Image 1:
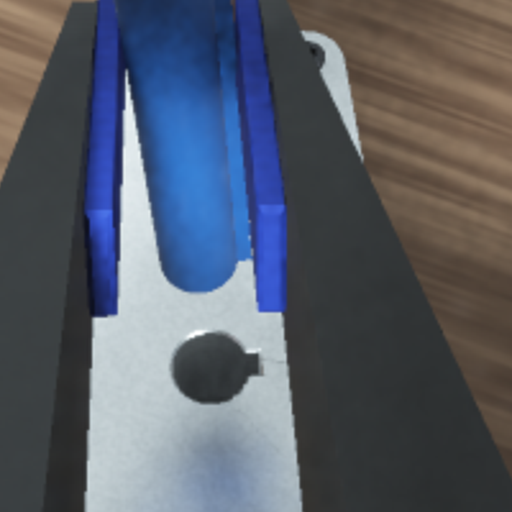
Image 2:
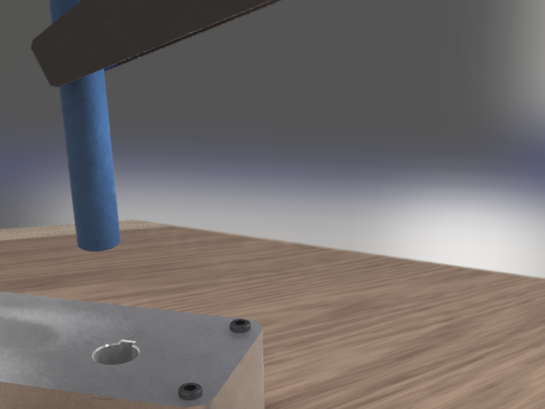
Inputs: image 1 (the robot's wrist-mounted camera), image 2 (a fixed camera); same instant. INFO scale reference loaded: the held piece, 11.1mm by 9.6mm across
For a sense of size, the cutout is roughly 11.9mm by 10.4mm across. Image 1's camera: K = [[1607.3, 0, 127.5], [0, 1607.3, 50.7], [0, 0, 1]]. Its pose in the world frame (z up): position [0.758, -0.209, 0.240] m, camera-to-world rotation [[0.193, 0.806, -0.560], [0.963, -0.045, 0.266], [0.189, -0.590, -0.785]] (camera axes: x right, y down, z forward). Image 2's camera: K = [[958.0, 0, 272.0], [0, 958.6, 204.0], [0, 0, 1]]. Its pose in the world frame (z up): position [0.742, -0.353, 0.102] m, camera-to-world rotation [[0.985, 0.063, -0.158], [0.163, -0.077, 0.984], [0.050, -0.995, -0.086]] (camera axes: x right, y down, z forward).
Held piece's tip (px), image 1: [198, 259]
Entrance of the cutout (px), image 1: [210, 366]
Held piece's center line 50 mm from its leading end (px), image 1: [166, 12]
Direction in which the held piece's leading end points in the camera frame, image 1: [0.10, 0.58, 0.81]
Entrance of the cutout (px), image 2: [115, 353]
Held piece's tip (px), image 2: [99, 243]
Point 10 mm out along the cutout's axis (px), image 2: [112, 314]
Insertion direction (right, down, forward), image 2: [0.02, 0.95, 0.31]
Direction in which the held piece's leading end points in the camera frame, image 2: [0.04, 0.93, 0.36]
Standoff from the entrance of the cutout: 27.5 mm
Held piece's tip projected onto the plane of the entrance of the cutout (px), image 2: [108, 354]
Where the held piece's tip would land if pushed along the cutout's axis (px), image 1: [202, 357]
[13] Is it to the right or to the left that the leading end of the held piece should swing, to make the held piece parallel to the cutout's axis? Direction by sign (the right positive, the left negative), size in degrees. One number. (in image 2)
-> -1
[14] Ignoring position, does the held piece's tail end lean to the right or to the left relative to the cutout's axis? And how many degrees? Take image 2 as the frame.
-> Left, 1 degree
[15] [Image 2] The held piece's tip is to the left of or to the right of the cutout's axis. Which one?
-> Left
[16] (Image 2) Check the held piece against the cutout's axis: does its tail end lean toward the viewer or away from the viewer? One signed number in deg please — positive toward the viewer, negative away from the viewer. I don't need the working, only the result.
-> 2
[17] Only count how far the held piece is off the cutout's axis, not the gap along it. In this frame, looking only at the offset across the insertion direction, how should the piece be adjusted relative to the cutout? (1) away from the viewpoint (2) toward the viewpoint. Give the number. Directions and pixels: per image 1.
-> 2
